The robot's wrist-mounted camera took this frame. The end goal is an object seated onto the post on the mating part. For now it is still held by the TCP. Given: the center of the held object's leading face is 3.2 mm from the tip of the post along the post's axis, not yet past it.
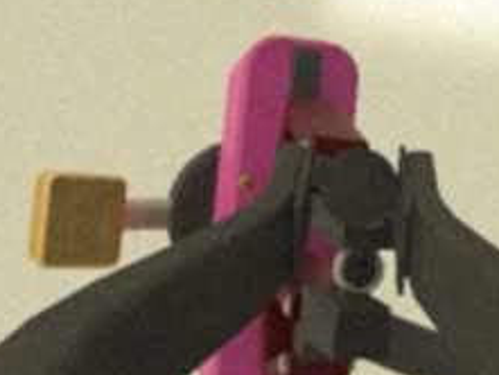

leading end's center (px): (363, 198)
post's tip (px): (360, 272)
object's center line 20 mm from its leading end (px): (361, 192)
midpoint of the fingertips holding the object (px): (355, 178)
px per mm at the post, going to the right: 4.7
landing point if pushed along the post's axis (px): (363, 199)
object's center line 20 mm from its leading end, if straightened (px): (365, 192)
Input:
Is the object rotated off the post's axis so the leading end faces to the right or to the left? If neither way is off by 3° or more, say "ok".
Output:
ok
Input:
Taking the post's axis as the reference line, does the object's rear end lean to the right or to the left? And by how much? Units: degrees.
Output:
2.1° left
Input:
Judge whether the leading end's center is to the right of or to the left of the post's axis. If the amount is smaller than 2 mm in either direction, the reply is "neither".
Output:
neither
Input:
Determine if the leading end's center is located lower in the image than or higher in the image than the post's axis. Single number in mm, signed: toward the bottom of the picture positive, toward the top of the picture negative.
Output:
-16
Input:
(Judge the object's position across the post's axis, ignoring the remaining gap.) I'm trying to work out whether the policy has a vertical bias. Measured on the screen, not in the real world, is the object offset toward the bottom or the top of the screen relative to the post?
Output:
Top
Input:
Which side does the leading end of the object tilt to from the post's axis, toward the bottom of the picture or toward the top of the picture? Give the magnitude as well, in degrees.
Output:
0.0°
